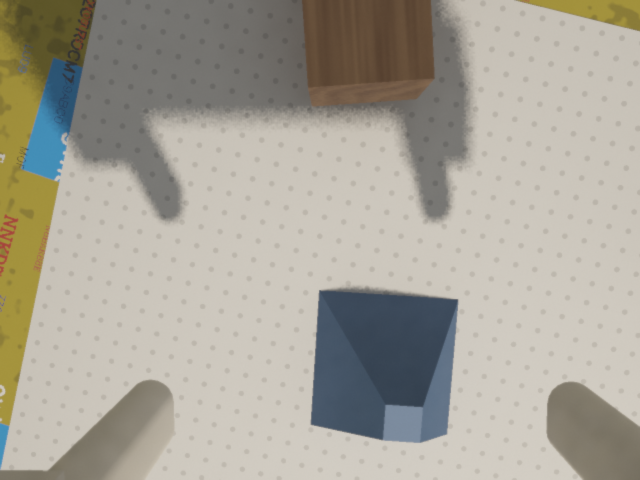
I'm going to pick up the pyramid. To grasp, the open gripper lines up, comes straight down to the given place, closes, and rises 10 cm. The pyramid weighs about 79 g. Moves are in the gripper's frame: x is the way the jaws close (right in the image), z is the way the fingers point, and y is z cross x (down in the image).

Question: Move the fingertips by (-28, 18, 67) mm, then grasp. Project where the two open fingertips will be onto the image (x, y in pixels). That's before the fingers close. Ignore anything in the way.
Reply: (153, 387) and (392, 388)

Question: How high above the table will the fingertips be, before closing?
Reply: 36 mm

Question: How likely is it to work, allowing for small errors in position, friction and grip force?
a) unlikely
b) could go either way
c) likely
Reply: a

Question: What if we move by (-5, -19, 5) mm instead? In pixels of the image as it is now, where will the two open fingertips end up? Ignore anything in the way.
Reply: (158, 328) and (521, 329)
